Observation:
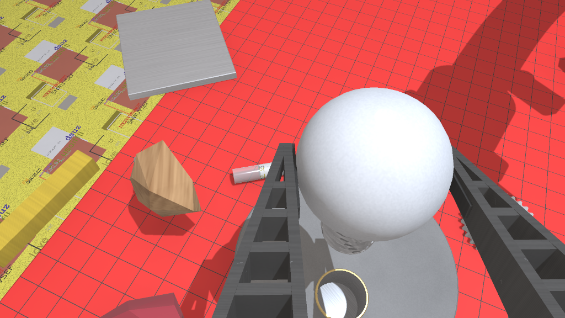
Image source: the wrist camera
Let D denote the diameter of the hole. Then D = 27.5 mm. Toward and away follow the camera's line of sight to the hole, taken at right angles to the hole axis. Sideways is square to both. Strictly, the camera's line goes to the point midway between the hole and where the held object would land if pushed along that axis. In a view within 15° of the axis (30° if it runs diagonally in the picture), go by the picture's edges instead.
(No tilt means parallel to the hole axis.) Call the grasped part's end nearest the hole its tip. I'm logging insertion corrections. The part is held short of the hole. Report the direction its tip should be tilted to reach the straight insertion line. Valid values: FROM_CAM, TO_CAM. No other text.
TO_CAM
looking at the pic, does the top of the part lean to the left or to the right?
left
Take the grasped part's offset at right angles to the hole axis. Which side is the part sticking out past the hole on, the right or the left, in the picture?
left
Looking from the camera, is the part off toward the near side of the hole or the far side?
Far side
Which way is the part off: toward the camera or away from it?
Away from the camera, 11.2 mm.
